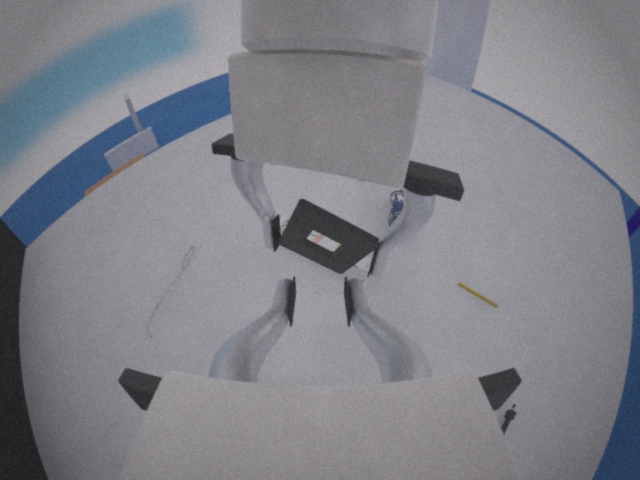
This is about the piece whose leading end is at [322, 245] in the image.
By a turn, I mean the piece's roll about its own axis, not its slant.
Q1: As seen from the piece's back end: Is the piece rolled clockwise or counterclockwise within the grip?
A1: counterclockwise
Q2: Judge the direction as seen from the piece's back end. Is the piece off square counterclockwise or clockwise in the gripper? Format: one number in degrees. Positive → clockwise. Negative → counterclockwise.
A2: -24
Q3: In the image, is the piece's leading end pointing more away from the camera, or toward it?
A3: toward
